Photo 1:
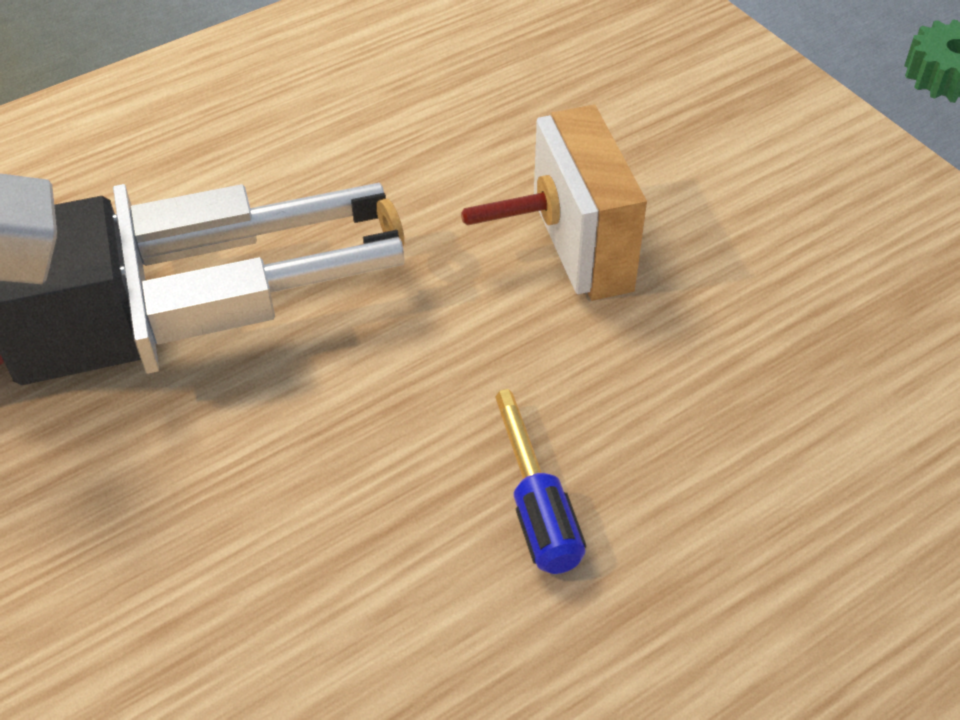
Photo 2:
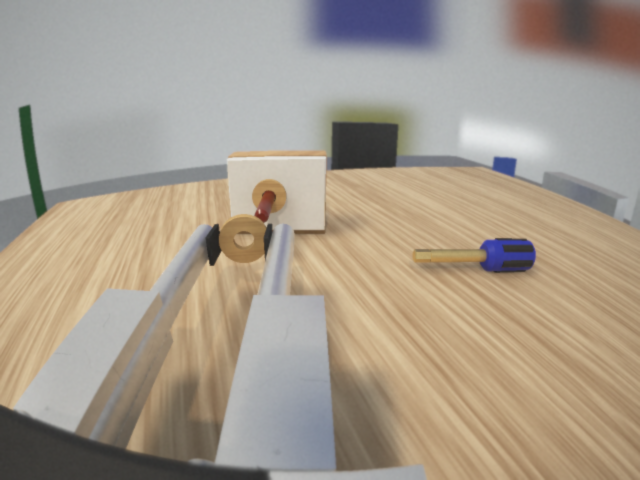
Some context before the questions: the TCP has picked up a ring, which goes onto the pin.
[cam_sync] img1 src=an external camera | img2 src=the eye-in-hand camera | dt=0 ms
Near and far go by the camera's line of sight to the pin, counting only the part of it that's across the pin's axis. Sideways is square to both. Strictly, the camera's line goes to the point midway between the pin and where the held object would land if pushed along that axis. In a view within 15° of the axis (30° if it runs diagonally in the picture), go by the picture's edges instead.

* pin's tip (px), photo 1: (462, 217)
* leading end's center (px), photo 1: (394, 222)
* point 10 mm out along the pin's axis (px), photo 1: (442, 221)
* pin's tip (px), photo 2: (261, 217)
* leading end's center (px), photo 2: (244, 237)
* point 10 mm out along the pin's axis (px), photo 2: (258, 223)
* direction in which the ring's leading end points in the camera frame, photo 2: [-0.16, -0.41, 0.90]
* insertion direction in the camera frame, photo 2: [0.00, -0.41, 0.91]
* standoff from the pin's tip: 32.5 mm
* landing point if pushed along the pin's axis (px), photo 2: (254, 215)
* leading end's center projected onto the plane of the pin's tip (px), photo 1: (459, 209)

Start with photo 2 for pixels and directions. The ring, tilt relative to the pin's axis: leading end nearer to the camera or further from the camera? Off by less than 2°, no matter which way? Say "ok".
further

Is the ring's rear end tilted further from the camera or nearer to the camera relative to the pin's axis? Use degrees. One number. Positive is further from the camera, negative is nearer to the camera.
-3.9

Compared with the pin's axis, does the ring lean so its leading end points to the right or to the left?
left
